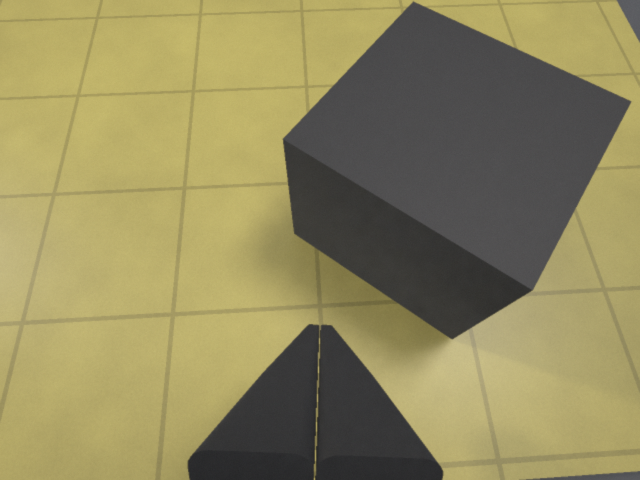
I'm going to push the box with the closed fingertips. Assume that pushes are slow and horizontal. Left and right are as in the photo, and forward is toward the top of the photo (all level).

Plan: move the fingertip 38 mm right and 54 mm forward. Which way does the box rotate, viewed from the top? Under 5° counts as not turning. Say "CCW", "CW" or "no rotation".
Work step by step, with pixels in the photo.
The push goes from (319, 339) to (432, 177).
In the photo, it goes mostly up.
The center of mass is at (433, 179). Projected to the push's height, it's at (443, 158).
The push's line passes through the center of mass.
Pushing up, through the center of mass, slides it with almost no turn.
Answer: no rotation

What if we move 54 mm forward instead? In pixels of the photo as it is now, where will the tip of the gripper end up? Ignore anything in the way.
(319, 175)

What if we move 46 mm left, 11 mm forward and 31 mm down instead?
(189, 323)

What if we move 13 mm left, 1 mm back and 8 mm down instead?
(276, 348)

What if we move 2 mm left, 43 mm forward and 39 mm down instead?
(313, 251)
